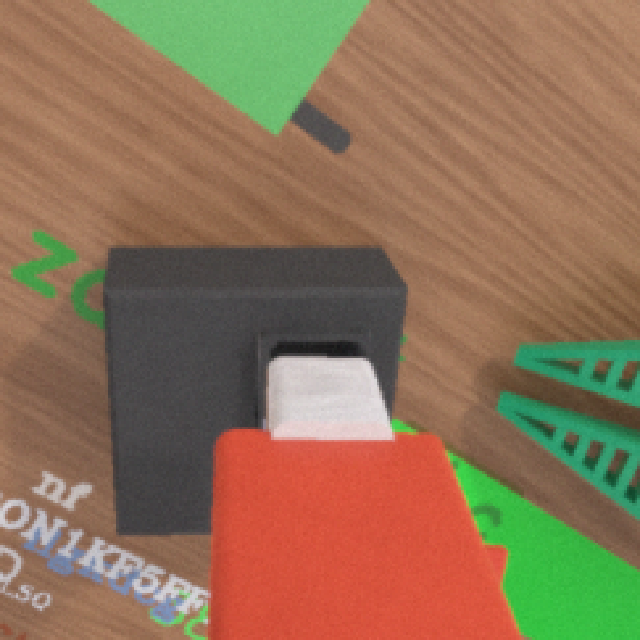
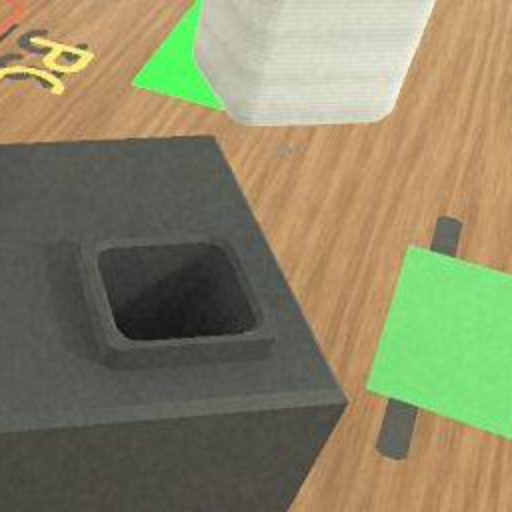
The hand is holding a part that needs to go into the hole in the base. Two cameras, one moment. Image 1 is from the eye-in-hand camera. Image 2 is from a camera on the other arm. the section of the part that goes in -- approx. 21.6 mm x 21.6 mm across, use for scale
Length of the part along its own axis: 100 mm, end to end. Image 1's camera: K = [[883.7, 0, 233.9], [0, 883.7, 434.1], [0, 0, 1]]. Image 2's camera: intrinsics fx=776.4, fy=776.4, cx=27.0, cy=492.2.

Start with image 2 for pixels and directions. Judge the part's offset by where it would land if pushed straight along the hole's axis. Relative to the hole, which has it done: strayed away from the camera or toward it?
away
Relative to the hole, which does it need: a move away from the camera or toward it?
toward
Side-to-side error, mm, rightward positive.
8 mm
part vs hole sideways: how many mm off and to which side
8 mm, right
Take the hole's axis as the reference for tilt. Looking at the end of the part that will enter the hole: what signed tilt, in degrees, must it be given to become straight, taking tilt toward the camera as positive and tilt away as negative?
-4°
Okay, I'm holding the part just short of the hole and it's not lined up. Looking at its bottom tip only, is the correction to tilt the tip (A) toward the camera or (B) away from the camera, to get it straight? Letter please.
B
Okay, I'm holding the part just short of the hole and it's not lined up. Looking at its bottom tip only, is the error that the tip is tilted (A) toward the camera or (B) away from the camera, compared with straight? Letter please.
A
